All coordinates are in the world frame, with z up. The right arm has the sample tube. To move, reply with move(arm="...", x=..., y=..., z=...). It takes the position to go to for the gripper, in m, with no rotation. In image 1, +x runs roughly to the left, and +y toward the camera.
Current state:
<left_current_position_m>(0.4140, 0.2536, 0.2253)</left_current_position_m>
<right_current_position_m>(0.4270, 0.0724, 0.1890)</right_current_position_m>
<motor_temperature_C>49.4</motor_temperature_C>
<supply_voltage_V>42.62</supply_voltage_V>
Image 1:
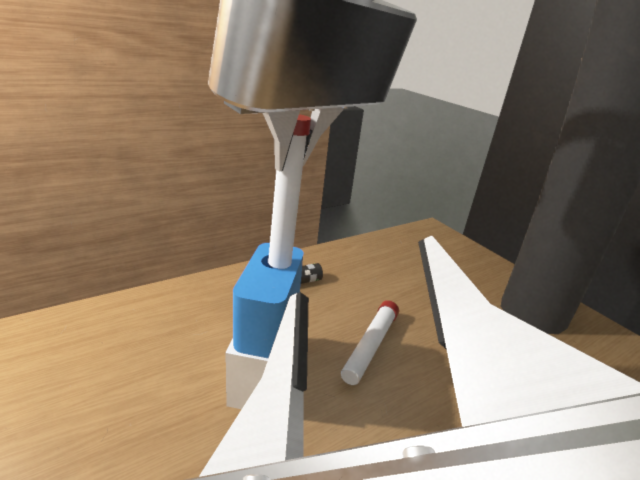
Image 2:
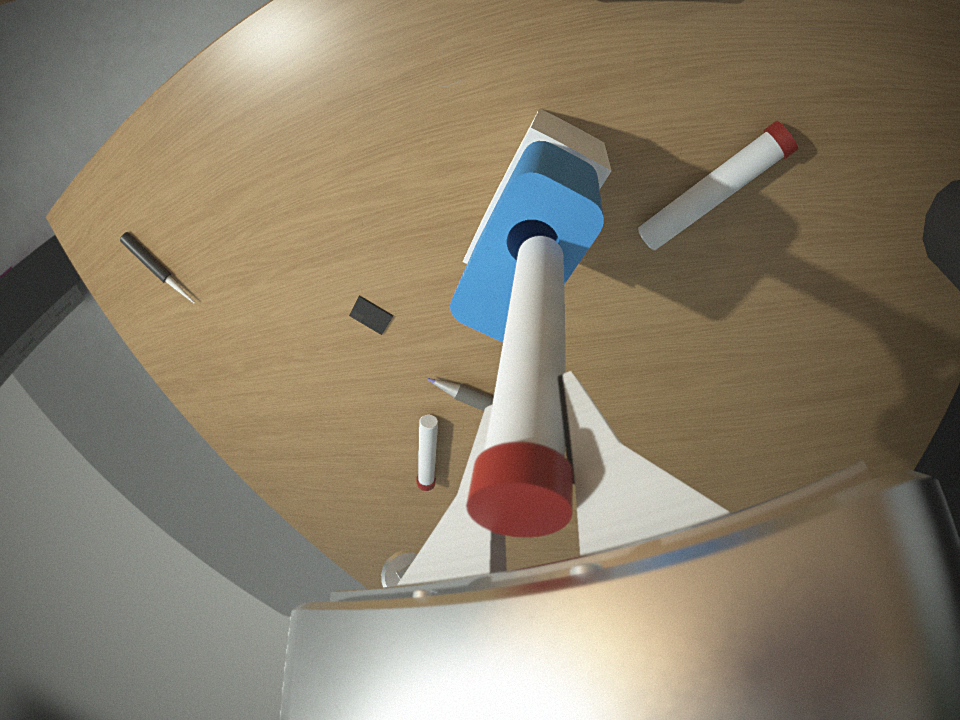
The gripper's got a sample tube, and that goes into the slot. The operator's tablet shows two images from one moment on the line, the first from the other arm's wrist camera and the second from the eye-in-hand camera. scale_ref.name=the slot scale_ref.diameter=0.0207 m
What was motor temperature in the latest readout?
49.4 C

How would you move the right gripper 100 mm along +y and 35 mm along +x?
move(arm="right", x=0.4620, y=0.1724, z=0.1890)
